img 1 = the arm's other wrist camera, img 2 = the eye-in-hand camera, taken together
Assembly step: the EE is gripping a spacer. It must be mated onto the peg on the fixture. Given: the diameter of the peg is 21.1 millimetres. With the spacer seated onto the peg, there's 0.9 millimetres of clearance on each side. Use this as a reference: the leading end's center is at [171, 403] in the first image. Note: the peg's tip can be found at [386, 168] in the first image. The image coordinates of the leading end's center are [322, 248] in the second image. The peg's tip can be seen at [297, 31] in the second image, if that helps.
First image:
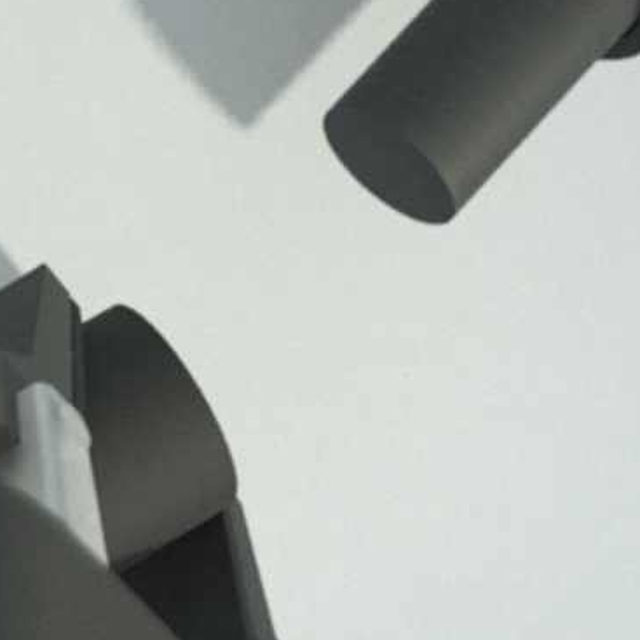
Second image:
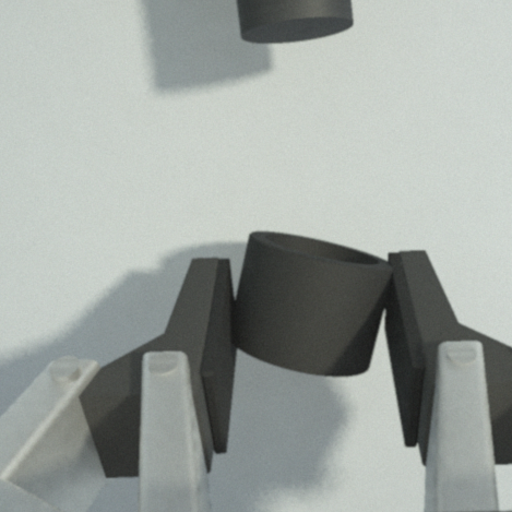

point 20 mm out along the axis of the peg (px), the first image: [281, 282]
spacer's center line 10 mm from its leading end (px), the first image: [104, 443]
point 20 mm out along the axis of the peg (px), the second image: [309, 140]
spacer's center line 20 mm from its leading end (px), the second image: [299, 345]
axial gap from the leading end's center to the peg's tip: 41 mm
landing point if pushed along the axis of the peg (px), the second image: [297, 31]
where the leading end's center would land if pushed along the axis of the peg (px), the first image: [388, 168]
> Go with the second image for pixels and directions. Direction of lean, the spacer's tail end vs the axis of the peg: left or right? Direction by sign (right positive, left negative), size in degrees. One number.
-19
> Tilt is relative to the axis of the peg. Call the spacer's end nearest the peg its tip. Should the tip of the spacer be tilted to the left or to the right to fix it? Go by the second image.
The tip should be tilted to the left.
